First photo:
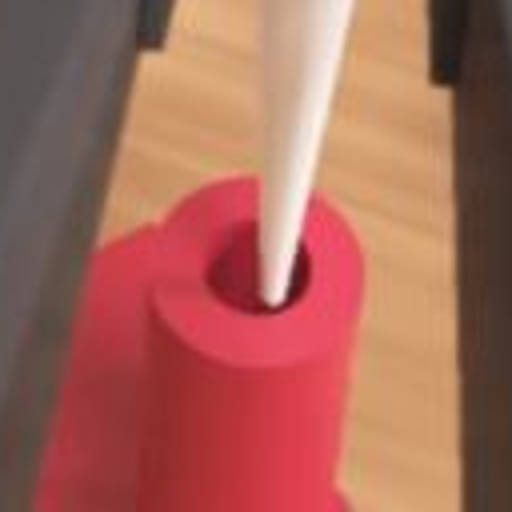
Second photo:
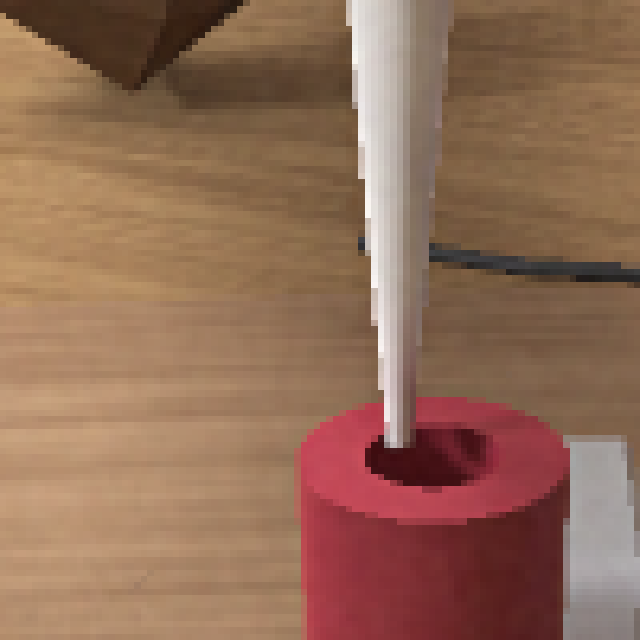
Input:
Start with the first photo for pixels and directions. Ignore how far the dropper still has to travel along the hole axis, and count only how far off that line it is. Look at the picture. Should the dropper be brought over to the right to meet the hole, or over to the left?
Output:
left

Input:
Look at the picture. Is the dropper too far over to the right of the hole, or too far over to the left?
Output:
right

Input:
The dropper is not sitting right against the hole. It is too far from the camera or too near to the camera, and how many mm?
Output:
Too near to the camera, by 3.0 mm.

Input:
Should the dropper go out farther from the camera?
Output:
Yes

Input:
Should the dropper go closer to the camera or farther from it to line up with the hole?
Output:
Farther
